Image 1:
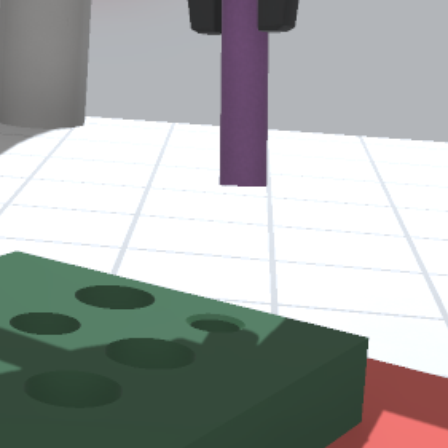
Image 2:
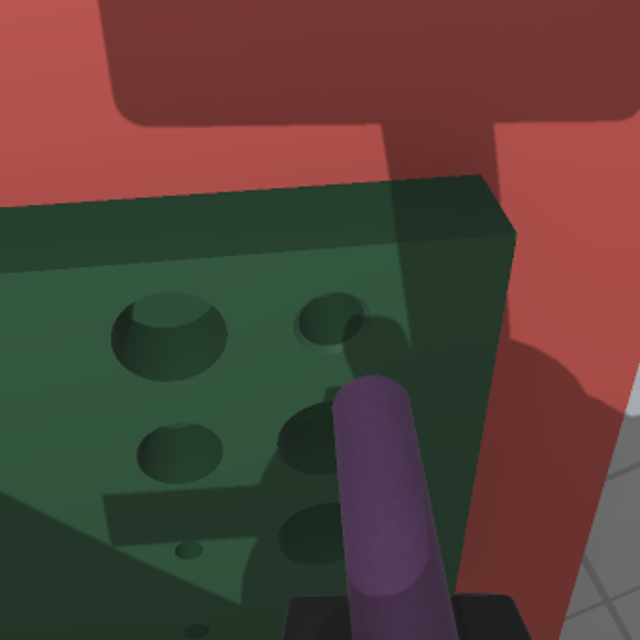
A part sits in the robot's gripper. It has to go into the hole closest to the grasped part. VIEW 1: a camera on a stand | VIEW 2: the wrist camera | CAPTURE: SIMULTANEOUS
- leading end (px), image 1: [243, 185]
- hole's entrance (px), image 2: [332, 323]
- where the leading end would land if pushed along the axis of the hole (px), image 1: [233, 313]
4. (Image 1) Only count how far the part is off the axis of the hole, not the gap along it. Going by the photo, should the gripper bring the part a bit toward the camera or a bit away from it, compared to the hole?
A bit toward the camera, 7.8 mm.
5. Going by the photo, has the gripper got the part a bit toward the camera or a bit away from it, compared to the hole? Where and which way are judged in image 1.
A bit away from the camera, 7.8 mm.
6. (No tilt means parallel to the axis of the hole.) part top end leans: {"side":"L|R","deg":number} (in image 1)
{"side":"L","deg":3.3}
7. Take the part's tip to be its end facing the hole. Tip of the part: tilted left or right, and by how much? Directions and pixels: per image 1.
Right by 3.3°
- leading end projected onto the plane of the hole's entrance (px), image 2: [332, 279]
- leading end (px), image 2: [371, 407]
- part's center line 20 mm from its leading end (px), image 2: [387, 518]
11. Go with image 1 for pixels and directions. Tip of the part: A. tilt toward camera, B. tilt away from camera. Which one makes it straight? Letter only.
B
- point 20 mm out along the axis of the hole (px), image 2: [358, 413]
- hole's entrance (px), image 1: [215, 322]
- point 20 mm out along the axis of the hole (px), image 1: [221, 229]
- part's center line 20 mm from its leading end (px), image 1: [244, 90]
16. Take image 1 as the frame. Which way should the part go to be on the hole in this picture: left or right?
left
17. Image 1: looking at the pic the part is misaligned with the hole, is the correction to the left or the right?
to the left
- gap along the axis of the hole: 27.9 mm
